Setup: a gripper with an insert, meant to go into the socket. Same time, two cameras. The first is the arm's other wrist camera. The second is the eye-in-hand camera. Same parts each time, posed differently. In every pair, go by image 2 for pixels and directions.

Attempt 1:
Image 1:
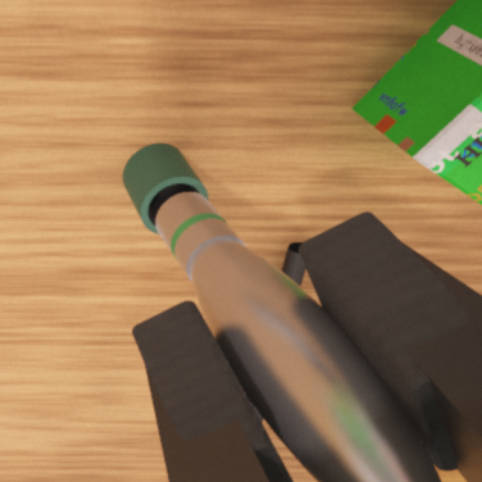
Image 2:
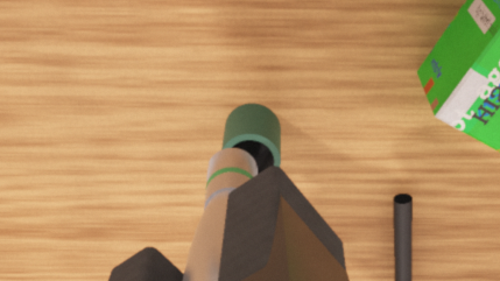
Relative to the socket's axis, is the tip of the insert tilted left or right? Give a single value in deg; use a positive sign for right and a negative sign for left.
-2.6
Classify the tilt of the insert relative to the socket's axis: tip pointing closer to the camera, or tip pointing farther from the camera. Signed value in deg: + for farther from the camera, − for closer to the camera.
2.3
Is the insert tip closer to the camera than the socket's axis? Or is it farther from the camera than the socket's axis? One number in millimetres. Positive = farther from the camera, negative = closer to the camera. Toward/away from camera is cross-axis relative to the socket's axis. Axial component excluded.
-4
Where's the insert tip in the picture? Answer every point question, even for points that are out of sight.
(232, 169)
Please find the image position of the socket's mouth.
(250, 161)
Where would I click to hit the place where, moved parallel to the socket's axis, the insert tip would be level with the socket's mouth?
(235, 143)

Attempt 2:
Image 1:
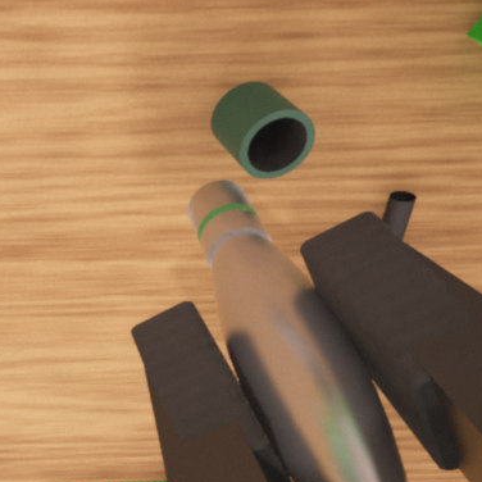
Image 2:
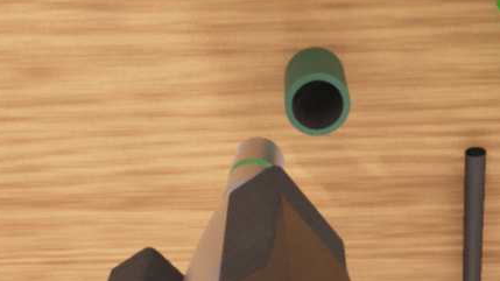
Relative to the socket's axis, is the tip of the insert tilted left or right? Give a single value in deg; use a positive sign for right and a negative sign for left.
5.2
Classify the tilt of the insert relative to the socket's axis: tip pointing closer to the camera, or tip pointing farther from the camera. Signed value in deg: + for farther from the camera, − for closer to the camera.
-2.9
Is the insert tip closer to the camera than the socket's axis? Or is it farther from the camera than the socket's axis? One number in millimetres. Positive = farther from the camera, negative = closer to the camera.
8
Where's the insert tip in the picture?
(259, 158)
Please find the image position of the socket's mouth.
(317, 105)
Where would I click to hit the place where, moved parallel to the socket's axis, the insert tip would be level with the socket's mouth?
(260, 142)

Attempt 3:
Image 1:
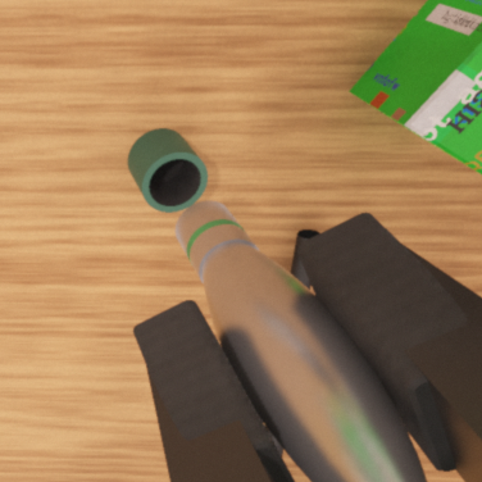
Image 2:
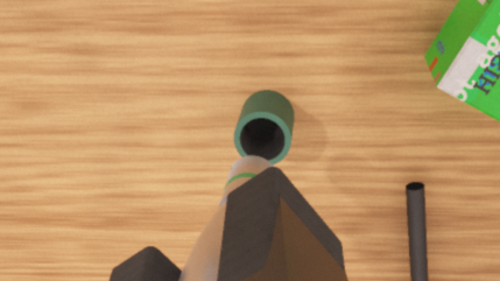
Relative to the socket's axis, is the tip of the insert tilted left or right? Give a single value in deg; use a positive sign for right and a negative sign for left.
0.0
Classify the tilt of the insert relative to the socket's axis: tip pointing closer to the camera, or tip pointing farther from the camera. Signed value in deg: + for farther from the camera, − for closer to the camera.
0.0
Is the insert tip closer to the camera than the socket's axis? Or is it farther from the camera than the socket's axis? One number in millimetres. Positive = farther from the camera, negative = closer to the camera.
0
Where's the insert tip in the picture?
(253, 177)
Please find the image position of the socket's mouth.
(262, 139)
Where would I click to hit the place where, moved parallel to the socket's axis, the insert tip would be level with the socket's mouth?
(262, 139)

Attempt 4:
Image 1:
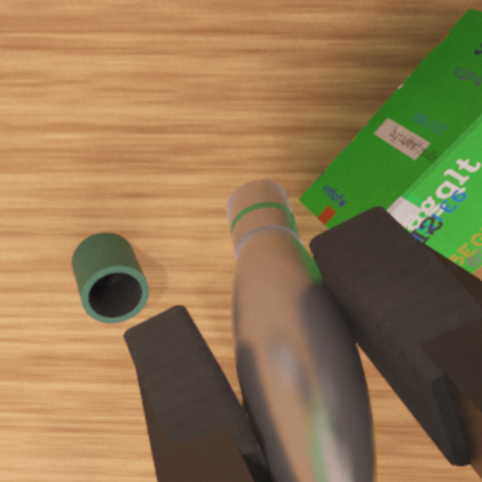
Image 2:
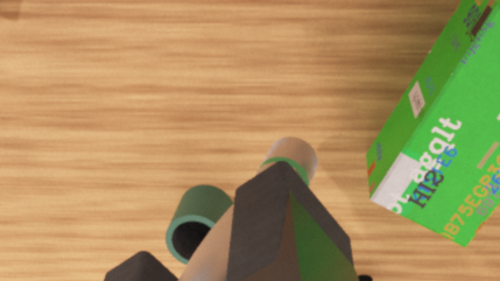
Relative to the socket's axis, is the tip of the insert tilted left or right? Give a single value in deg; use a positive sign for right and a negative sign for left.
8.2
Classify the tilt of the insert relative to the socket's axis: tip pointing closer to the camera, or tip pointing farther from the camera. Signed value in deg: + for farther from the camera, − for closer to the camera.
-9.4
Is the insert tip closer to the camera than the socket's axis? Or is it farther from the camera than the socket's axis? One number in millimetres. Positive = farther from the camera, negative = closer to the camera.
-26
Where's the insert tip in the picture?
(293, 158)
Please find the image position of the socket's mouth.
(195, 242)
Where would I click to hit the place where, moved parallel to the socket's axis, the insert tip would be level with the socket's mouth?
(294, 156)

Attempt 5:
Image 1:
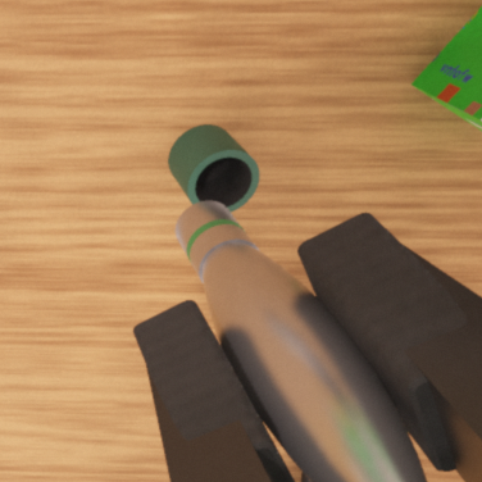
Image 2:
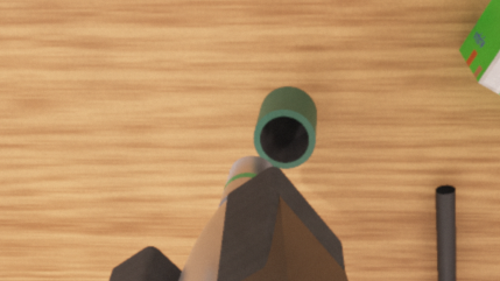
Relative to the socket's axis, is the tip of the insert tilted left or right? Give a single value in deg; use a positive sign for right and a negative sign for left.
0.0
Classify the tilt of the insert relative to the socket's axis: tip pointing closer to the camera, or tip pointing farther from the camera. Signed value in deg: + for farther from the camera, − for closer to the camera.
0.0
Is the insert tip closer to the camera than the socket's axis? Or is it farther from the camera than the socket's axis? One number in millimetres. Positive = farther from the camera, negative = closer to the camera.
5
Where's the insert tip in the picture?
(253, 177)
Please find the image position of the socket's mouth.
(284, 140)
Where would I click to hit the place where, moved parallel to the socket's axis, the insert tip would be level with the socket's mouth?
(258, 158)

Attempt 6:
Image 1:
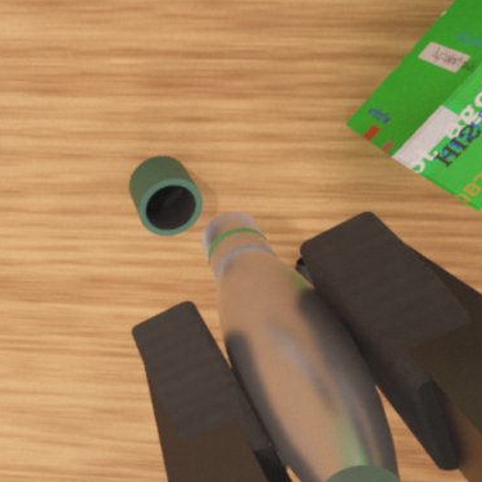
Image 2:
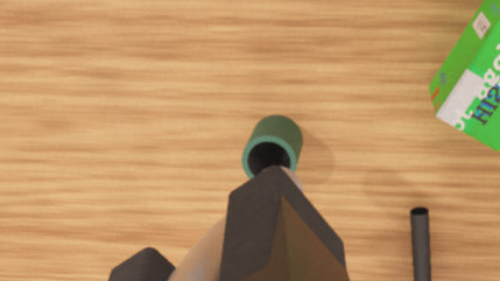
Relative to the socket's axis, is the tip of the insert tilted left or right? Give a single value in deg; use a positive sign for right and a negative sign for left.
5.2
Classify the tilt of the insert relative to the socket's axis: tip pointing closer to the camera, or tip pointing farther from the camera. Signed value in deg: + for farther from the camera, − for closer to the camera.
0.8
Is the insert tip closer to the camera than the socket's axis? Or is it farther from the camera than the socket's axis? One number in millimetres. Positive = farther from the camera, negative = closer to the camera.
-6
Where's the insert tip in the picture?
(279, 188)
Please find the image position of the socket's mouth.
(268, 162)
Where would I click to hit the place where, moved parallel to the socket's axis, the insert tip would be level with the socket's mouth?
(292, 147)
